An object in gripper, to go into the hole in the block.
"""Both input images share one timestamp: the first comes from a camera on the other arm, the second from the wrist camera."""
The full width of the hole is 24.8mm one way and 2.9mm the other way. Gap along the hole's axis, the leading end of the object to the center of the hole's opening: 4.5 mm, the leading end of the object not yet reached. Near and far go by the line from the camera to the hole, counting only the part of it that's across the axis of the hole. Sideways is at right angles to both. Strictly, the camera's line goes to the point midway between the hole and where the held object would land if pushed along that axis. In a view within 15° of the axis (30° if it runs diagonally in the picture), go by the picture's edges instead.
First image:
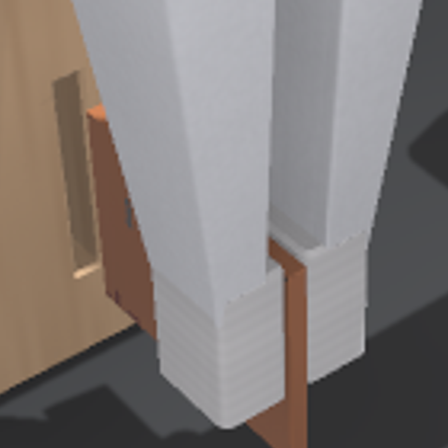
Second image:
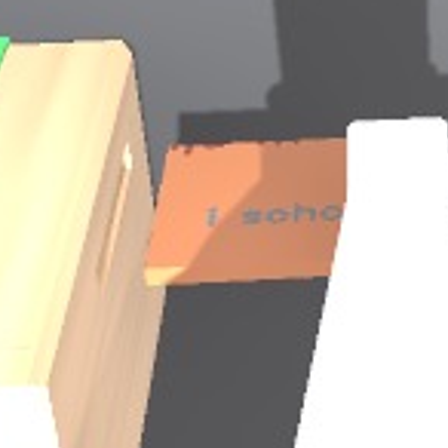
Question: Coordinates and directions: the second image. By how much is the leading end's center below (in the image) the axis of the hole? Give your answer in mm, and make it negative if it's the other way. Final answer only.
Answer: -0.2

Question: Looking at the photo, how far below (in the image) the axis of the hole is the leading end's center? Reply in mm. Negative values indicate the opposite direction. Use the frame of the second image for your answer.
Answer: -0.2
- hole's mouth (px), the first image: [79, 177]
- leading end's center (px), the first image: [104, 201]
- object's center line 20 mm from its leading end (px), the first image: [221, 303]
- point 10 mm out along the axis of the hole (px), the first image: [134, 226]
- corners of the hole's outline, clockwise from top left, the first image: [56, 84], [80, 73], [100, 262], [78, 273]
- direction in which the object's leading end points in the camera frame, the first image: [-0.63, -0.53, 0.56]
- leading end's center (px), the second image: [157, 212]
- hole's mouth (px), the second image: [114, 216]
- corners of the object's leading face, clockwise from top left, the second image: [167, 146], [169, 162], [145, 285], [142, 269]
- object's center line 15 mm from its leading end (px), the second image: [296, 205]
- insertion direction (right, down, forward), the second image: [-1.00, 0.05, -0.07]
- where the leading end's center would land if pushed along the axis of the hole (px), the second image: [115, 214]
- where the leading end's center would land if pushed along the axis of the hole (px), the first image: [79, 180]

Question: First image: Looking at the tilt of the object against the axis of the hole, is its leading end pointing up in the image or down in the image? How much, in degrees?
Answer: 0 deg
